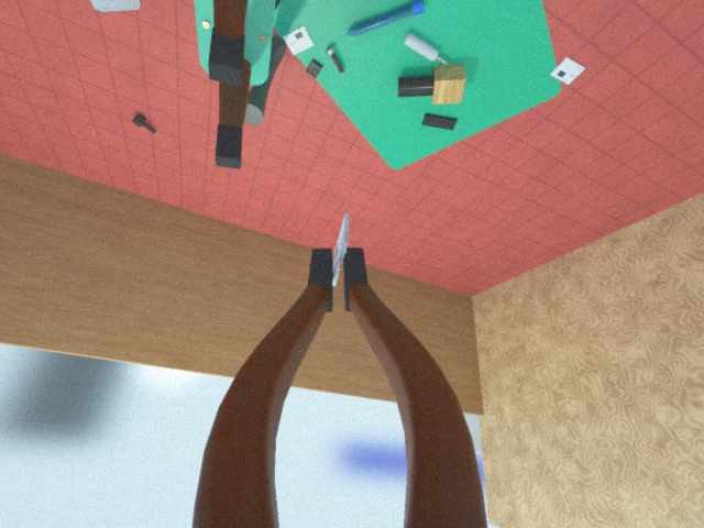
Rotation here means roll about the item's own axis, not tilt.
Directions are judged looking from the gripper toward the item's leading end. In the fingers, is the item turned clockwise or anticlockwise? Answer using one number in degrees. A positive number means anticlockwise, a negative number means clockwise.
-15

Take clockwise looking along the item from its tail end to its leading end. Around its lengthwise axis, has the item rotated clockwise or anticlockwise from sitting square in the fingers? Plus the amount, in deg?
clockwise, 15 degrees

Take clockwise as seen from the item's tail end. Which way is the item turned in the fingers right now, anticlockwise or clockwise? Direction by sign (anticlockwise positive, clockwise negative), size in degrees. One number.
-15

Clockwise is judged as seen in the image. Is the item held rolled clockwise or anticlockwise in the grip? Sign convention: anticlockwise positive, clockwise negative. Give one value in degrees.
-15
